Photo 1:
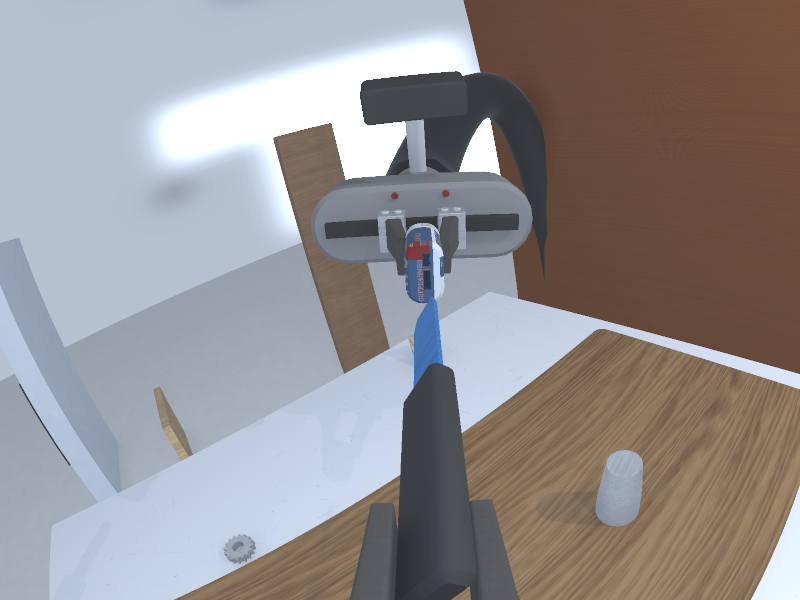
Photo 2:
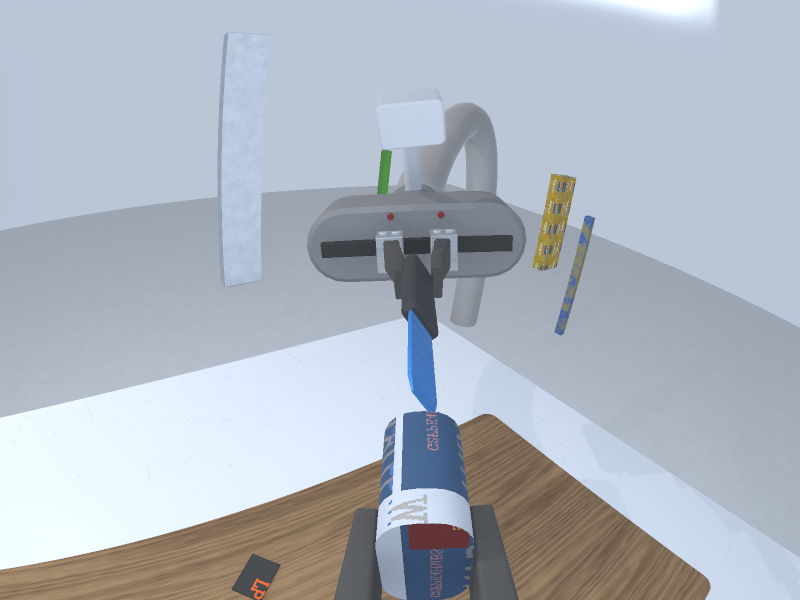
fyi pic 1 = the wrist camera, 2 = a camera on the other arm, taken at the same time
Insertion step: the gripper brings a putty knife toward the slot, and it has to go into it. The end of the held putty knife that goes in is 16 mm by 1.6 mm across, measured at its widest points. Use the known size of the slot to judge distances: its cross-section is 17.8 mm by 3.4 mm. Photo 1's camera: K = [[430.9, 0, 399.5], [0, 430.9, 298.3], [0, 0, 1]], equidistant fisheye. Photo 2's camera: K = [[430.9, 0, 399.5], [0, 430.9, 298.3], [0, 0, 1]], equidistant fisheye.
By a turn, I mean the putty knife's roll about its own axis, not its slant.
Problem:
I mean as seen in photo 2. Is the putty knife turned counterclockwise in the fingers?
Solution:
yes
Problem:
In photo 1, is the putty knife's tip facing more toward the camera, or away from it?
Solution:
away
